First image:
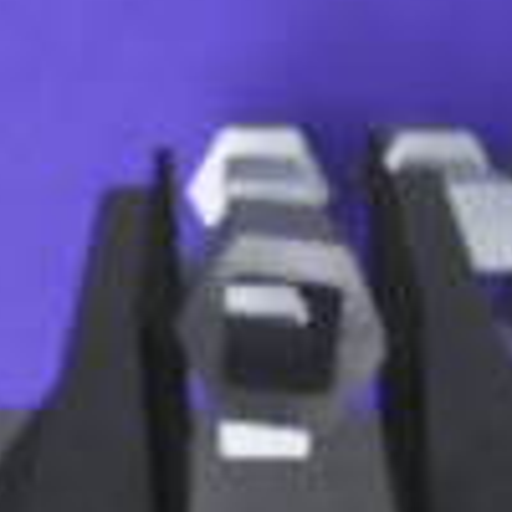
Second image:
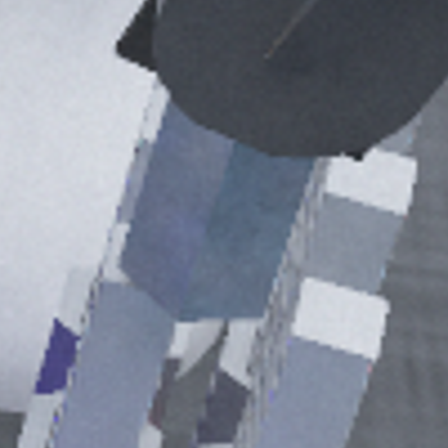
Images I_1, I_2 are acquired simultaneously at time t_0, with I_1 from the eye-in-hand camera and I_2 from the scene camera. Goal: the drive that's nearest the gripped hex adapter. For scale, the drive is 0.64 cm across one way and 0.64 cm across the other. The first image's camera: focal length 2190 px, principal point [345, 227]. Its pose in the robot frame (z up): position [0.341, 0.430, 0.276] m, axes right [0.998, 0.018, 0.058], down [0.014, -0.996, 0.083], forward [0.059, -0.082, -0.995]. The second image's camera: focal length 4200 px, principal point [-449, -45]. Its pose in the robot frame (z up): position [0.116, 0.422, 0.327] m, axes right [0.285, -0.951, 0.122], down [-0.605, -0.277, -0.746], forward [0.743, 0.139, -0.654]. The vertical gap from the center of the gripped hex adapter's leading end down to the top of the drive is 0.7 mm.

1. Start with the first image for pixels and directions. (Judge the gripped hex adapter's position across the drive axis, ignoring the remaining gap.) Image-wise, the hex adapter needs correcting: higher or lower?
Higher
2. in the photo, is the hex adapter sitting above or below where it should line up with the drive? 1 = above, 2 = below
2
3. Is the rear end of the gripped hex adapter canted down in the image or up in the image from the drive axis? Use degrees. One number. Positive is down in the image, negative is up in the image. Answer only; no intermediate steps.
0
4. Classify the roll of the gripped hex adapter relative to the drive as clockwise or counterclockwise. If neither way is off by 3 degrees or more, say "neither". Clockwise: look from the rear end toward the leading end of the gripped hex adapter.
clockwise
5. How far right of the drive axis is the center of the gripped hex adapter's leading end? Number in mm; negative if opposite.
0
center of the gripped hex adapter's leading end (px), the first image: [268, 273]
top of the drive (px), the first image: [269, 224]
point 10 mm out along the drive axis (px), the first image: [272, 235]
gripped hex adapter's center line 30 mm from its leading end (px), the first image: [279, 324]
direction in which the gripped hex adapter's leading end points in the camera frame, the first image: [-0.06, -0.08, 0.99]
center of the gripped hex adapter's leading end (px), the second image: [200, 268]
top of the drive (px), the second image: [150, 261]
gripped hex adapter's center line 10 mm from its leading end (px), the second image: [231, 171]
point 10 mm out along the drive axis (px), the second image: [180, 164]
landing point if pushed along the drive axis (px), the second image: [197, 275]
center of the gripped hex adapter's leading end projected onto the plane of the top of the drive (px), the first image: [268, 272]
